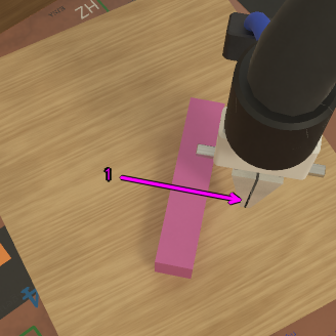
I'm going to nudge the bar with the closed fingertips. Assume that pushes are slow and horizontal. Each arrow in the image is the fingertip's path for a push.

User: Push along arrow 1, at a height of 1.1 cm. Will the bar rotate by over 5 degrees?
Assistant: Yes
